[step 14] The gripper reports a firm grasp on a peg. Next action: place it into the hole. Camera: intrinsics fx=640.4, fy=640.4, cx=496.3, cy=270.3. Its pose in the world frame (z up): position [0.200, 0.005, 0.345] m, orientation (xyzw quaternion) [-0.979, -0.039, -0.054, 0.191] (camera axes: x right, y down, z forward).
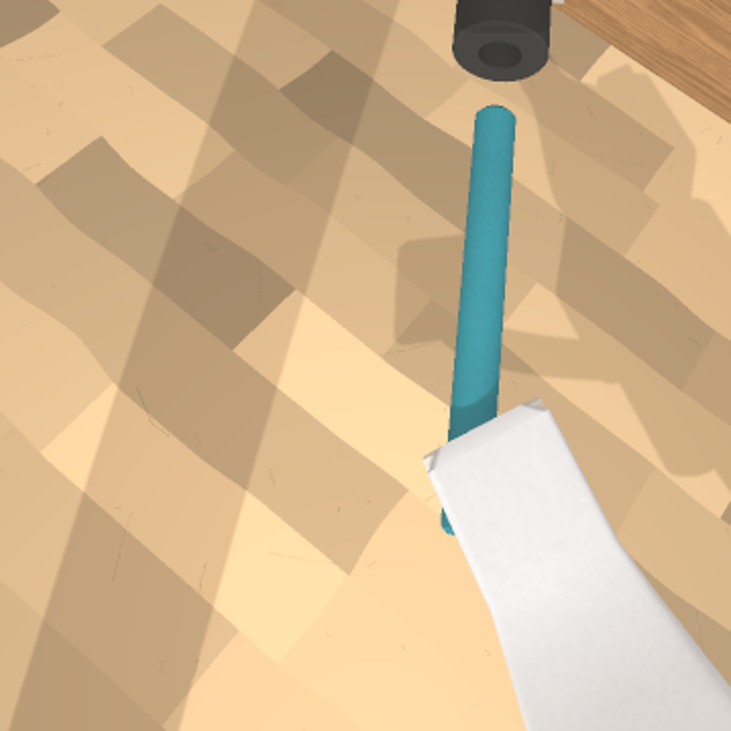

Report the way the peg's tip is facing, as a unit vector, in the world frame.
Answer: [0.00, 1.00, 0.09]

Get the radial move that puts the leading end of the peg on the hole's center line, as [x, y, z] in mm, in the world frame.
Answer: [0.0, 0.0, 0.0]

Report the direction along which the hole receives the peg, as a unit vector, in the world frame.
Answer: [0.00, 1.00, 0.09]

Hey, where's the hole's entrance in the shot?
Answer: (500, 55)

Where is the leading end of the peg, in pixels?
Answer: (496, 113)

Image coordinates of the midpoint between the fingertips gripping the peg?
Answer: (480, 428)

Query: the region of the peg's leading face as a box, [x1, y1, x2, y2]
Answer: [481, 105, 510, 120]

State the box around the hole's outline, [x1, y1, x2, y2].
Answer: [478, 41, 522, 68]

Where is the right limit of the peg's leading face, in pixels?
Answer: (510, 114)

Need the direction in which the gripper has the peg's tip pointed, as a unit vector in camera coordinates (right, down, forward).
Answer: [0.07, -0.95, 0.29]

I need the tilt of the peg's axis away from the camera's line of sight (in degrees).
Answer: 59 degrees

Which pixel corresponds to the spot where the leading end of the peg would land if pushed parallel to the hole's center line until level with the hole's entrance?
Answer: (500, 55)

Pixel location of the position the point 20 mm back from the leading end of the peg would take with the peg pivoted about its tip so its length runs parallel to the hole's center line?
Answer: (486, 239)

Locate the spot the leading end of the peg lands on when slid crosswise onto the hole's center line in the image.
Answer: (496, 113)

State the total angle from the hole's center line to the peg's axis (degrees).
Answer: 0 degrees
